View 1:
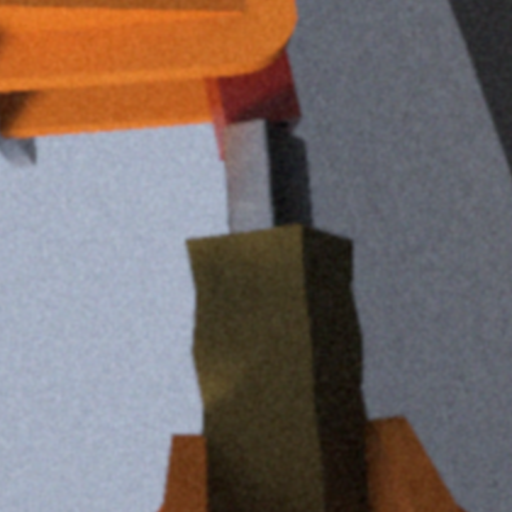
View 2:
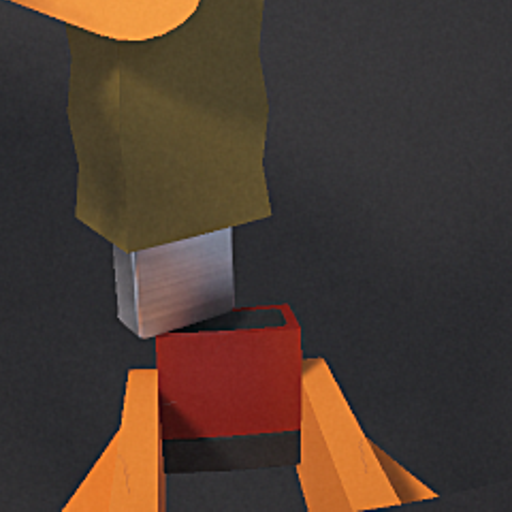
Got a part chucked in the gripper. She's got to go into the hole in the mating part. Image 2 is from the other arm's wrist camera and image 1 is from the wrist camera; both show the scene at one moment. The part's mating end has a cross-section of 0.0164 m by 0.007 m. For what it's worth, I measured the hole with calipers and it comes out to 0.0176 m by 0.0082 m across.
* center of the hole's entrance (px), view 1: (258, 140)
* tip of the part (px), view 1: (266, 134)
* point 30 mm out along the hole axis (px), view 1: (299, 326)
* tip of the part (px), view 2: (177, 316)
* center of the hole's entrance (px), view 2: (225, 321)
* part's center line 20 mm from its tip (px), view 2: (170, 191)
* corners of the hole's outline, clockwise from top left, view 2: (166, 314), (279, 308), (288, 325), (166, 333)
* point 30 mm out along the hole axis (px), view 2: (218, 124)
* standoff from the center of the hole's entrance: 1.0 mm
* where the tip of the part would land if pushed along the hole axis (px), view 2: (178, 322)
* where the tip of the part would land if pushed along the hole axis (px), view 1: (264, 127)
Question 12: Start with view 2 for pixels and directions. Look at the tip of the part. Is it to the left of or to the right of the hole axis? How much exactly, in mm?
7.1 mm left
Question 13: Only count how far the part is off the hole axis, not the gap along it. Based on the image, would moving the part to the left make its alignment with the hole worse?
Yes
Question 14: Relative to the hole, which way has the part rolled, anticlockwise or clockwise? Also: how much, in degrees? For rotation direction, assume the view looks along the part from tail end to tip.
29 degrees anticlockwise
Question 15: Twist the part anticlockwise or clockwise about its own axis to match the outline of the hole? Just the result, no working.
clockwise
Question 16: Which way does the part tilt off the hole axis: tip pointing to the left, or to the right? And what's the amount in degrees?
0 degrees
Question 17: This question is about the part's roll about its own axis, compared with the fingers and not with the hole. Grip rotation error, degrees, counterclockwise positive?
+26°
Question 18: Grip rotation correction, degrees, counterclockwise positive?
-26°
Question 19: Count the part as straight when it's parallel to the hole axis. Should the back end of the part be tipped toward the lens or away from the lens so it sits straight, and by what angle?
Away from the lens, 8°
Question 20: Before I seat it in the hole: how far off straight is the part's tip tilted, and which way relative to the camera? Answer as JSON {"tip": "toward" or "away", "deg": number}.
{"tip": "away", "deg": 8}
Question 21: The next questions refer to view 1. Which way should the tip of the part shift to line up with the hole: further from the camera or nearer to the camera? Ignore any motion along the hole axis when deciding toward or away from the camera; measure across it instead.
further
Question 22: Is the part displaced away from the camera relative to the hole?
No
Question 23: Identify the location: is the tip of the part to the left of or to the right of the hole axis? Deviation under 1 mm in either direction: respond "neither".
right
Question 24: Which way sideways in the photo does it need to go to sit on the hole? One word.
left
